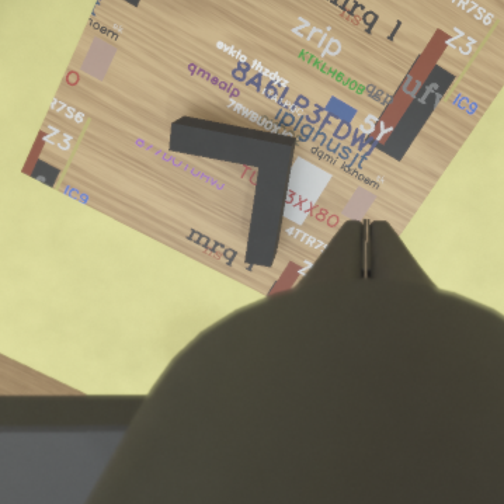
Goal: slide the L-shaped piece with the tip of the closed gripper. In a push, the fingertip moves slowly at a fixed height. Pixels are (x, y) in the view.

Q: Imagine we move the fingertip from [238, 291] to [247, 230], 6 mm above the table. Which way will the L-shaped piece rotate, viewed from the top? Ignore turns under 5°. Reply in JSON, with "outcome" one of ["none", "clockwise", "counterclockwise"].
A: {"outcome": "none"}
